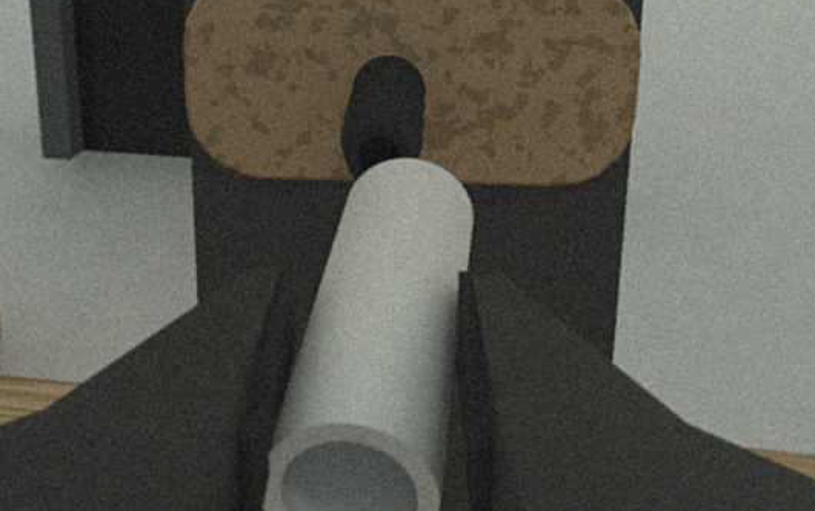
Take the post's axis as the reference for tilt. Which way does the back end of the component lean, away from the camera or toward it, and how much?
Away from the camera, 7 degrees.
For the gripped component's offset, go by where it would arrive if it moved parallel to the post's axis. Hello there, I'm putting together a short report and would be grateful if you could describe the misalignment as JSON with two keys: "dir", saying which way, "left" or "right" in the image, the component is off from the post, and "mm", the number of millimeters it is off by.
{"dir": "right", "mm": 4}
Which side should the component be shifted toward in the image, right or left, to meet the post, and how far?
Left, 4 mm
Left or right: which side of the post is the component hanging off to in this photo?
right
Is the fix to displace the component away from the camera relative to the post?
No
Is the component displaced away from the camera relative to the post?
Yes
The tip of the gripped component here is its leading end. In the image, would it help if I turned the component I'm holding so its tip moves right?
No
